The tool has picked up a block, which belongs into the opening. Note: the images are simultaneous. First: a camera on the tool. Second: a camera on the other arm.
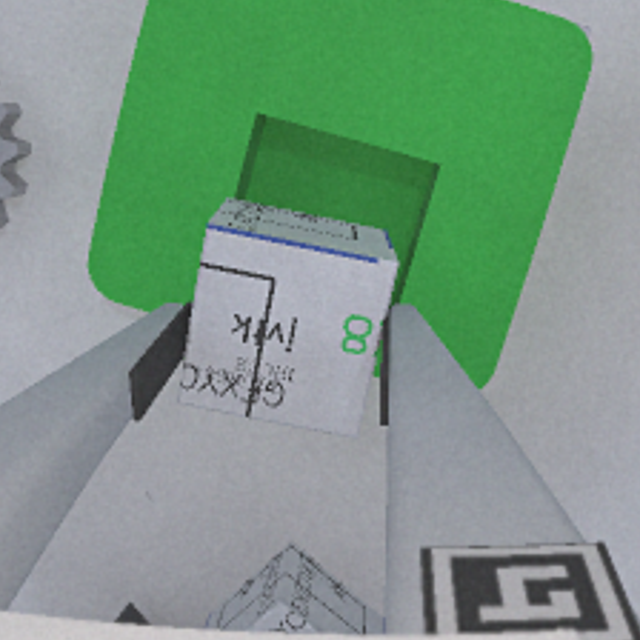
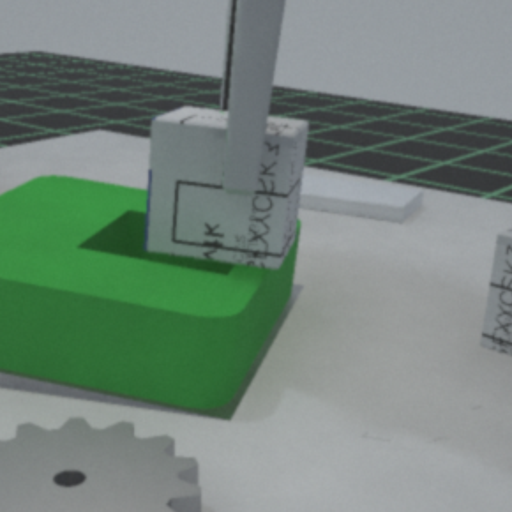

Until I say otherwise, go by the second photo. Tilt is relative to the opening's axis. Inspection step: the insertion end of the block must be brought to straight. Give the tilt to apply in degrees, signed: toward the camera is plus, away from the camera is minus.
-4°

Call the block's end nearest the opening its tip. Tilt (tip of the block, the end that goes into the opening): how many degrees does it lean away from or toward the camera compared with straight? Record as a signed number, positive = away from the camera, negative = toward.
-4°

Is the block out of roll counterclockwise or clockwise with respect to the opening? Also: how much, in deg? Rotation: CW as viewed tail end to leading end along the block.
3° counterclockwise

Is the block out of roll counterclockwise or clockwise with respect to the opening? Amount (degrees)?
3° counterclockwise

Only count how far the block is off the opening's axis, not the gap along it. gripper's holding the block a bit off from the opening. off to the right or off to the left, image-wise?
to the right

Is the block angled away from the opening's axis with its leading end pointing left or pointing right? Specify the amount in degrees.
1° right

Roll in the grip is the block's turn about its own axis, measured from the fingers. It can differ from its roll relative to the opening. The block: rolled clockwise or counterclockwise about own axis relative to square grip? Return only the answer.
Clockwise

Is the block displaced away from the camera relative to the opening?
No

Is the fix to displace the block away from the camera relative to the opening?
Yes
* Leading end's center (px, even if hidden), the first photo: (291, 291)
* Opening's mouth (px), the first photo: (323, 229)
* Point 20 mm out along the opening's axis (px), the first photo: (315, 247)
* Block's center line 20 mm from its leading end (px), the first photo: (287, 315)
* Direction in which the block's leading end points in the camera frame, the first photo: [-0.07, -0.21, 0.97]
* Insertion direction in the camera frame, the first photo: [0.00, -0.22, 0.98]
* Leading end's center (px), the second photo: (223, 246)
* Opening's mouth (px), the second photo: (174, 239)
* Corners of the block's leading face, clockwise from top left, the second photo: (146, 251), (177, 225), (292, 241), (276, 269)
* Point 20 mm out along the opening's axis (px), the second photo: (179, 170)
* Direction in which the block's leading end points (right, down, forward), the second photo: [-0.10, 0.93, 0.36]
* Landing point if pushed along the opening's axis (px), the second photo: (222, 252)
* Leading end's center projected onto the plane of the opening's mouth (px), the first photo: (292, 289)
